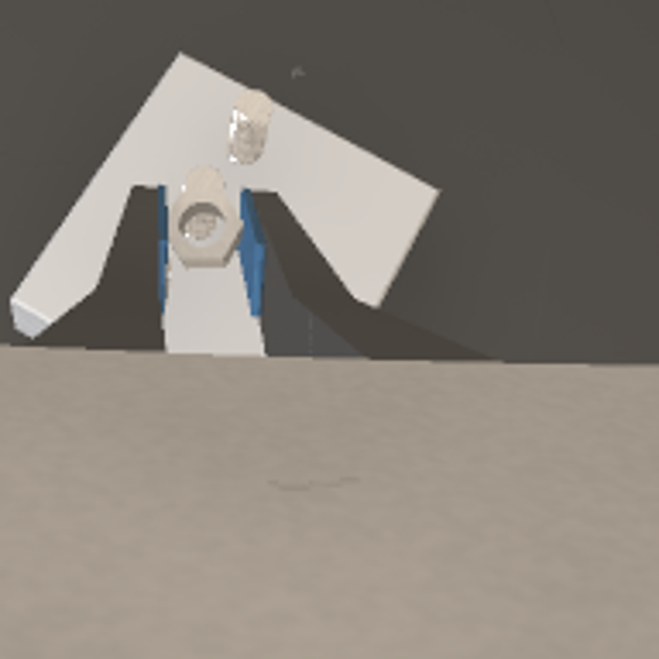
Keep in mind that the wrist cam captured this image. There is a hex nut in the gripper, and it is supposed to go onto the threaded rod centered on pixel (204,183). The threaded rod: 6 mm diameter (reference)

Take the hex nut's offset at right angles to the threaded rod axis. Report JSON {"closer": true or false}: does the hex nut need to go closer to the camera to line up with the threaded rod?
{"closer": false}
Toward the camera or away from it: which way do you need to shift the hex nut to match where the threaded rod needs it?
Away
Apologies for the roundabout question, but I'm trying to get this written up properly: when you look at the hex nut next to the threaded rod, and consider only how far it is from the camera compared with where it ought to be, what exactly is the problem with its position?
It's too close to the camera
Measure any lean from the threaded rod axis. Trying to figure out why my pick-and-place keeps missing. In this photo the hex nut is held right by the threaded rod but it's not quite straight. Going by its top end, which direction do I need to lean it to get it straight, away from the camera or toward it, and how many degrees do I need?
Away from the camera, 10°
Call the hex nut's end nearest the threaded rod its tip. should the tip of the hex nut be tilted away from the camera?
no
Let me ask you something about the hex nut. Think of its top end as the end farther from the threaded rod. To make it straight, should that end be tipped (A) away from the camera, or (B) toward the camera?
A
